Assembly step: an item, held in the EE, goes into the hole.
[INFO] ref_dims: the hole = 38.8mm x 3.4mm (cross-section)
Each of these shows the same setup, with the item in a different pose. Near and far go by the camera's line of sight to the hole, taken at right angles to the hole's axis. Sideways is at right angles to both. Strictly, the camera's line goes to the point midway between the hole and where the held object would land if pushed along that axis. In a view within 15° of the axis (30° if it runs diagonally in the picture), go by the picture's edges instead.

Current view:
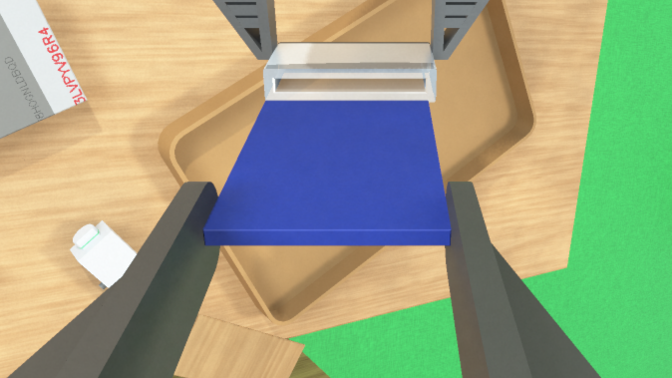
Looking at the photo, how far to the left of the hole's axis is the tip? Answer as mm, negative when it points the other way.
0
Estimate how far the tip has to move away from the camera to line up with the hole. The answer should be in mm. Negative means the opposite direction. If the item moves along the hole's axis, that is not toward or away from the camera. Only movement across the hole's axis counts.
0
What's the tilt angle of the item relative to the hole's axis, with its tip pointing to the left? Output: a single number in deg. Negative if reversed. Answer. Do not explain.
0.0
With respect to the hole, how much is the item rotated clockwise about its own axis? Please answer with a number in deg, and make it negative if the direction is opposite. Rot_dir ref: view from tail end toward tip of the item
0.0
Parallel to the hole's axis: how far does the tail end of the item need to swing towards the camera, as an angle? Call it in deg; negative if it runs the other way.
0.0
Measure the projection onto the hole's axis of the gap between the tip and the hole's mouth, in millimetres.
17 mm

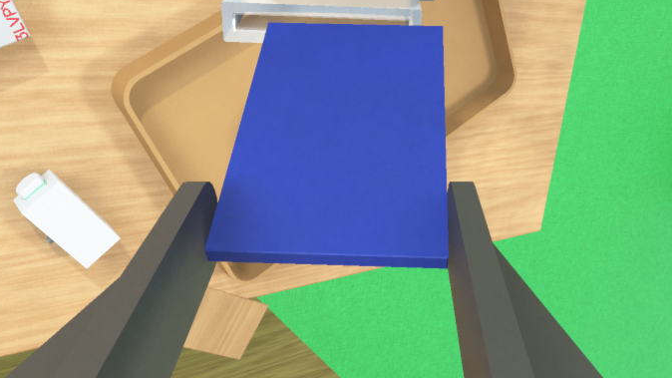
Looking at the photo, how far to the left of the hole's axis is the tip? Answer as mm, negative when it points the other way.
-7
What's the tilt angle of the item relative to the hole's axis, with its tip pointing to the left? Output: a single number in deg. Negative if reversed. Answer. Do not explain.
-1.4
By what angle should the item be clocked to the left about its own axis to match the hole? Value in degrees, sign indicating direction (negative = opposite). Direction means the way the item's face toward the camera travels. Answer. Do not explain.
-2.5
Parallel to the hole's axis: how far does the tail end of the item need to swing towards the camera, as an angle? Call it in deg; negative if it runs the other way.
16.9
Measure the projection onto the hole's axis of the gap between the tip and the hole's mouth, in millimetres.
3 mm

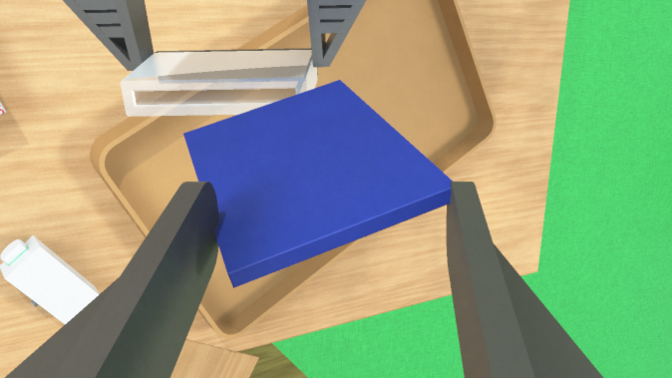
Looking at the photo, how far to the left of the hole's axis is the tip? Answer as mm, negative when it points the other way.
-12
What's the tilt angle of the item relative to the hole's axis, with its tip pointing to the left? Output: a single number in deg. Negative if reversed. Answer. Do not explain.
16.1
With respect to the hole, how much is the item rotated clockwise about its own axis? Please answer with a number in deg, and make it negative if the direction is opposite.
-12.4
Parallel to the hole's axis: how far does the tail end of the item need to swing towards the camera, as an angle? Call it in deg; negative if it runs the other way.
-11.3
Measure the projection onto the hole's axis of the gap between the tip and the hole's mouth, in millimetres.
7 mm

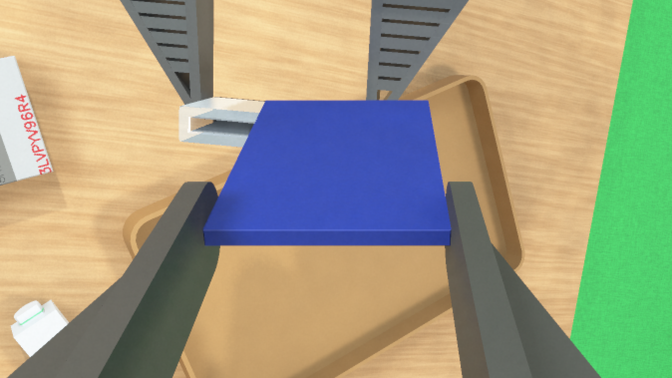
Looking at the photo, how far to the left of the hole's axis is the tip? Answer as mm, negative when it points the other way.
-20
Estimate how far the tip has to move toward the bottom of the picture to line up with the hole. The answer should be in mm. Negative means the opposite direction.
7
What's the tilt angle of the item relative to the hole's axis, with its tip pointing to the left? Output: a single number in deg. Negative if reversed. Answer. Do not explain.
3.6
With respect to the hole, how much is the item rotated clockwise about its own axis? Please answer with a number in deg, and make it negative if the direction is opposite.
-4.4
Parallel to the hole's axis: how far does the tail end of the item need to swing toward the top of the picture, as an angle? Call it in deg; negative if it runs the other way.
12.7
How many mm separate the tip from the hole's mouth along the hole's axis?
Hard to tell from nearly end-on: about 0 to 19 mm. A side view would help.

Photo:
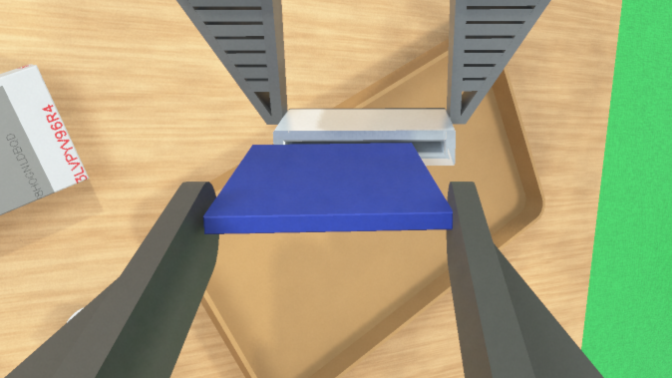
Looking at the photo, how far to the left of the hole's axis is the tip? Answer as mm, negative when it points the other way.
8
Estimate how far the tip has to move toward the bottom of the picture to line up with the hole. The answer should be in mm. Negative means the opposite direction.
0
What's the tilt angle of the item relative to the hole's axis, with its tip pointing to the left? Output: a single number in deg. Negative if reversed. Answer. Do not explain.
3.6
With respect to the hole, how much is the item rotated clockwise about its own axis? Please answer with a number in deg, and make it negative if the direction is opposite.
0.2
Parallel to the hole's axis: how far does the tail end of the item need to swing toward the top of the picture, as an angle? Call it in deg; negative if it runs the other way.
-3.9
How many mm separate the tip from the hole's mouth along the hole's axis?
Hard to tell from nearly end-on: about 0 to 17 mm. A side view would help.

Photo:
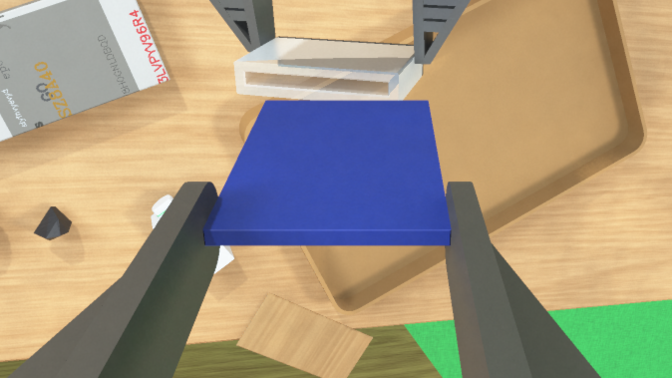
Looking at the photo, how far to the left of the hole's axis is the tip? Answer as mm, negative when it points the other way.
-13
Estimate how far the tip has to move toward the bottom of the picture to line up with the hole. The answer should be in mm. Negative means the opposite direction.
-1
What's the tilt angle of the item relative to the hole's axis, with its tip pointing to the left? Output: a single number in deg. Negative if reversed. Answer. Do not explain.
14.9
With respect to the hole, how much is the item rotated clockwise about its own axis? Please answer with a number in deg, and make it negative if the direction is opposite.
0.0
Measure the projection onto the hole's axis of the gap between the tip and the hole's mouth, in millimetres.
13 mm

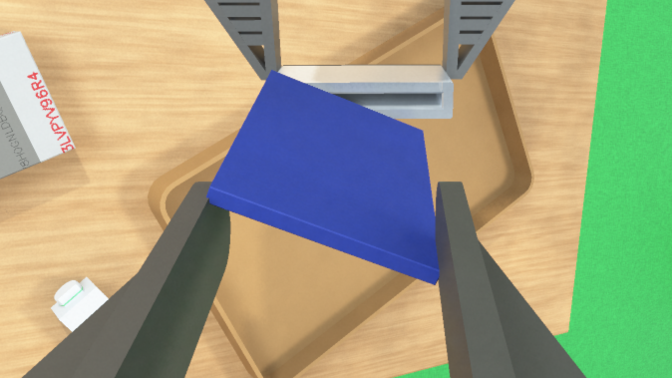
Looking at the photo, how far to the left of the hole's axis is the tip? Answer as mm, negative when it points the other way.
3
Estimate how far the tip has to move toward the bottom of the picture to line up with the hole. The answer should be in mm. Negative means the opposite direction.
0
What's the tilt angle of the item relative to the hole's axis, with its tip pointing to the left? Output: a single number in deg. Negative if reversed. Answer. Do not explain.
-1.3
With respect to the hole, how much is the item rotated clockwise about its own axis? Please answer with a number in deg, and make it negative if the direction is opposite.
22.7
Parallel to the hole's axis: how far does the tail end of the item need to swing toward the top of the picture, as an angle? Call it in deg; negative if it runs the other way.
6.4
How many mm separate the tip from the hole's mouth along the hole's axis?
Hard to tell from nearly end-on: about 0 to 18 mm. A side view would help.

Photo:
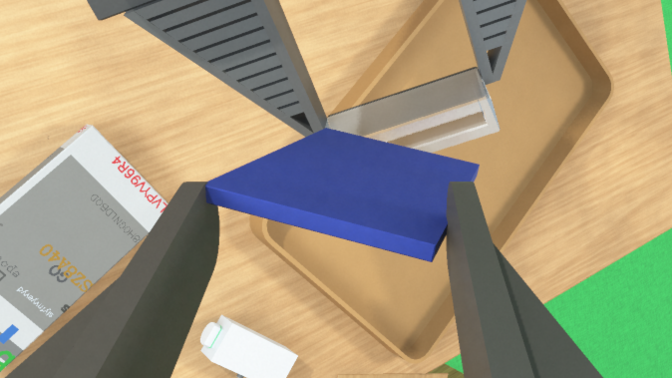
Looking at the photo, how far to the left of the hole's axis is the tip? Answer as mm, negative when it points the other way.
2
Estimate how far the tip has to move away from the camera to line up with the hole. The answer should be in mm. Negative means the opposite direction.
0
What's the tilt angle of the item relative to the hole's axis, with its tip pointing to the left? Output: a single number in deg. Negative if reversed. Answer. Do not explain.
-11.9
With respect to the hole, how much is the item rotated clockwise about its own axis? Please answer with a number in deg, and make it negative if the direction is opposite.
28.9
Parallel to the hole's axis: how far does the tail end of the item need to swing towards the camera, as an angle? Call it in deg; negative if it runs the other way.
-12.5
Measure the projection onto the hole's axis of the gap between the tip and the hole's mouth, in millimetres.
5 mm
